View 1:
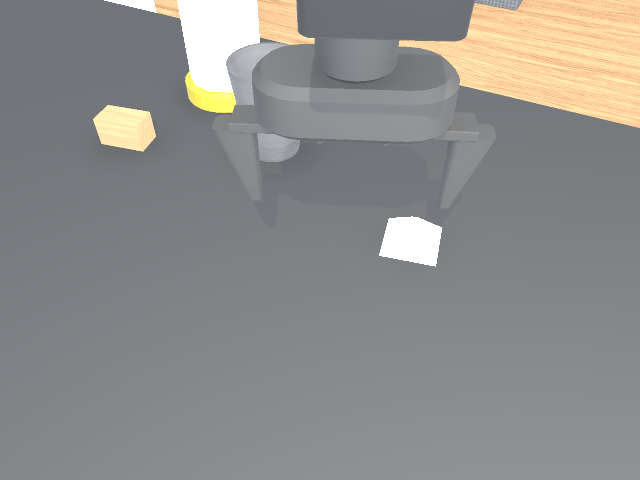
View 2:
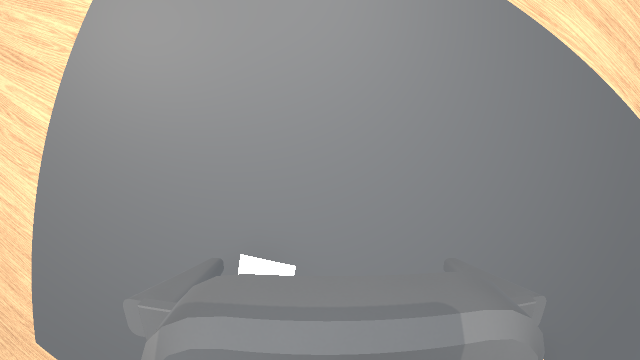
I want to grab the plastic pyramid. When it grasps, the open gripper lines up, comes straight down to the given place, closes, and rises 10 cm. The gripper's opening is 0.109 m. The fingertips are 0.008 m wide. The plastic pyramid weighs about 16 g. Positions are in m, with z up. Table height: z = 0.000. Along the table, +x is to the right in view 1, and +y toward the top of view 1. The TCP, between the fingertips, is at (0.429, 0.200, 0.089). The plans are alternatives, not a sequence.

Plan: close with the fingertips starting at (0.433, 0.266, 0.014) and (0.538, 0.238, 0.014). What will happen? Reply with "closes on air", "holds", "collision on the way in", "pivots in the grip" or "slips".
slips

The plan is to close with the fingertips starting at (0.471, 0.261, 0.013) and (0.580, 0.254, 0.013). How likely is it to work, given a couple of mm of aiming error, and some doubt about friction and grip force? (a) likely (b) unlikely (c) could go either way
b

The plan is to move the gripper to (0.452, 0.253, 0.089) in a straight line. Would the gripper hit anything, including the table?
No.
